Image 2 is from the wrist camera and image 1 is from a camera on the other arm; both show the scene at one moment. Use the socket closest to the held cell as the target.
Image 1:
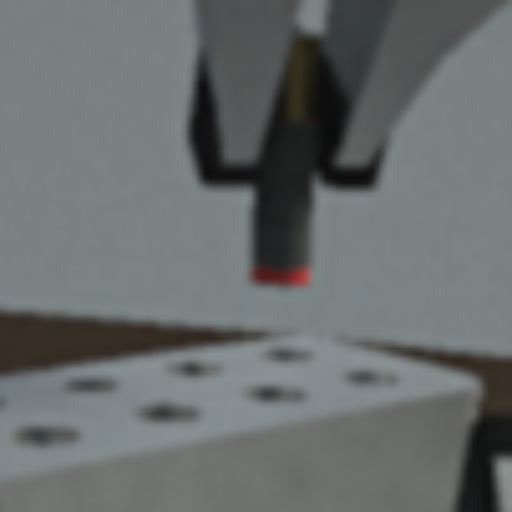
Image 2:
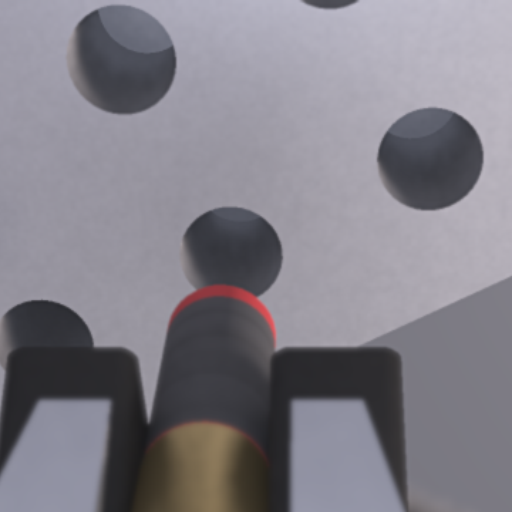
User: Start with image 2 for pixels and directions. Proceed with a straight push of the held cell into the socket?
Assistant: Yes. It's lined up and straight, so guide it straight in.
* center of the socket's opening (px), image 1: (275,394)
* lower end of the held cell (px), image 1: (279,283)
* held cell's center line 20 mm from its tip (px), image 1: (284,169)
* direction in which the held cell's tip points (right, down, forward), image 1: [-0.04, 0.95, 0.31]
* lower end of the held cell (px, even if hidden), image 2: (221,333)
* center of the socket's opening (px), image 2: (231,255)
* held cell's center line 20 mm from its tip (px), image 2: (211,429)
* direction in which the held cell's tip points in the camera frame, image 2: [0.00, -0.46, 0.89]
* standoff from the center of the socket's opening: 20.3 mm
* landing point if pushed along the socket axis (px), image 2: (230,258)
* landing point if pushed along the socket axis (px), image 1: (274,394)
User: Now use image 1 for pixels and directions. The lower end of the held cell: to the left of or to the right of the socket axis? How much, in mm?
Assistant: 0.0 mm
